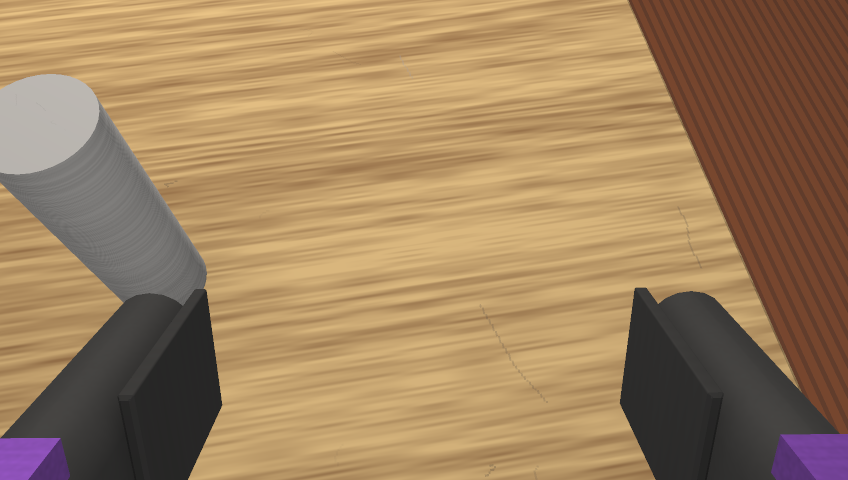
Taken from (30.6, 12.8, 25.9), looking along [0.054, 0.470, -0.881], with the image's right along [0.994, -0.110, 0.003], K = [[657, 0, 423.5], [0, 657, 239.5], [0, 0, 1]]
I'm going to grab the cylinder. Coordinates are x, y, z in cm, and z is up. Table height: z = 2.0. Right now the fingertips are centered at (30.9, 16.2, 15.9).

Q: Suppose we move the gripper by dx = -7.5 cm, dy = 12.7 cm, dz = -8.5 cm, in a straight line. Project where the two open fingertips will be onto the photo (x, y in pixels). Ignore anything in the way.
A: (82, 108) and (264, 107)

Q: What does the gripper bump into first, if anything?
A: The cylinder
